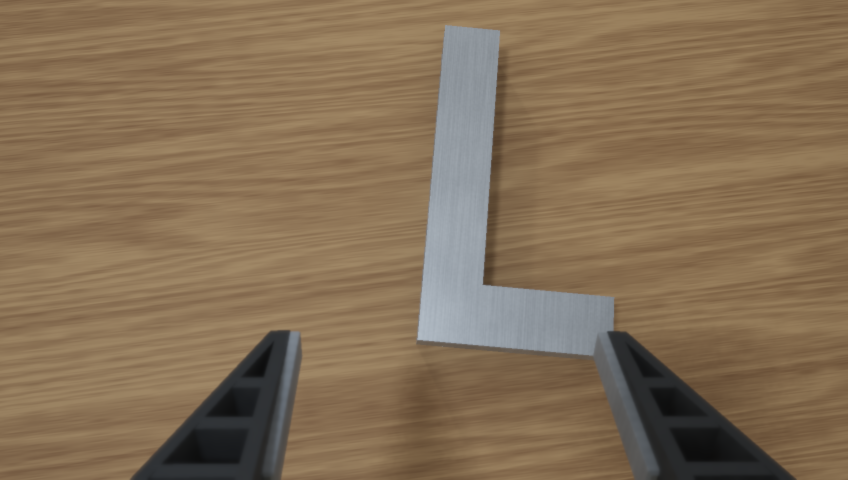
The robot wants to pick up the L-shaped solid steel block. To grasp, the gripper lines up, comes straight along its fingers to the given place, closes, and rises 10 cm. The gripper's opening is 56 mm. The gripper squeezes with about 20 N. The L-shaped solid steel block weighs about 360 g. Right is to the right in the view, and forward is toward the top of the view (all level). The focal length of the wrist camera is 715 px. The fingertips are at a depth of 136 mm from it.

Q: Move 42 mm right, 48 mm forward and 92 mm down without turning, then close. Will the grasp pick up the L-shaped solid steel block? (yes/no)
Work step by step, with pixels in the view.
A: Open fingertips: (469, 221) and (636, 222)
Their height above the table: 6 mm
Way in: a finger hits the L-shaped solid steel block at (467, 259).
Answer: no

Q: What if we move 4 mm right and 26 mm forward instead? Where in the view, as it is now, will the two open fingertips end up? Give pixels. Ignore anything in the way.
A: (325, 210) and (606, 212)

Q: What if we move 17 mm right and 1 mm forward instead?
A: (389, 339) and (679, 339)

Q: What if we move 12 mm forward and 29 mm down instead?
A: (319, 301) and (559, 302)

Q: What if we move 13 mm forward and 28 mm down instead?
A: (319, 298) and (559, 299)

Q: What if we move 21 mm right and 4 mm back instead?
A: (411, 362) and (702, 362)

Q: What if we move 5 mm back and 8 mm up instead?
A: (295, 367) and (607, 367)

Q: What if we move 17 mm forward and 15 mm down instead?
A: (313, 268) and (571, 269)
